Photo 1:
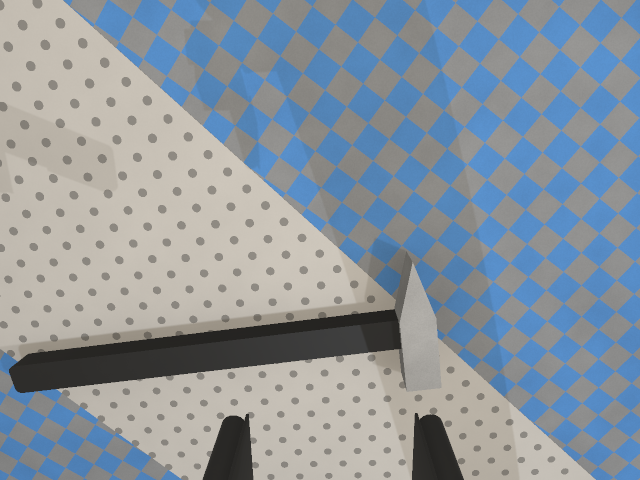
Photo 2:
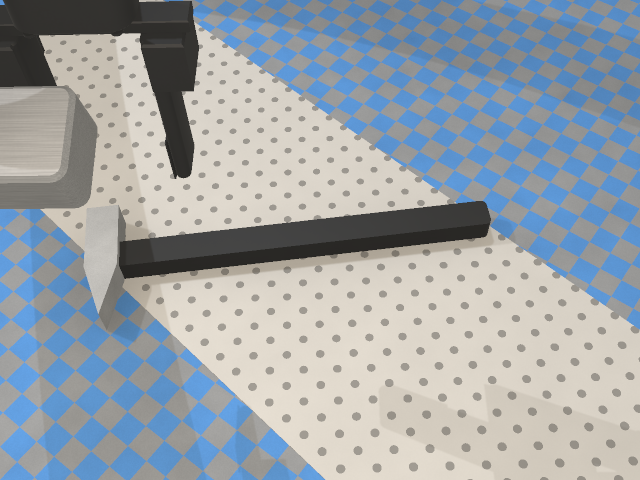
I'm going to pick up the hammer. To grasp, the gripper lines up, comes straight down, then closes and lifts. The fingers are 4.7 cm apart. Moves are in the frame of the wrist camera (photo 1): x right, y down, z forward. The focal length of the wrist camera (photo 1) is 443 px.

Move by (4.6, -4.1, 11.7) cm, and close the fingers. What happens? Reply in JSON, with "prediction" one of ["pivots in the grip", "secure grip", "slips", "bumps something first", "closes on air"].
{"prediction": "closes on air"}
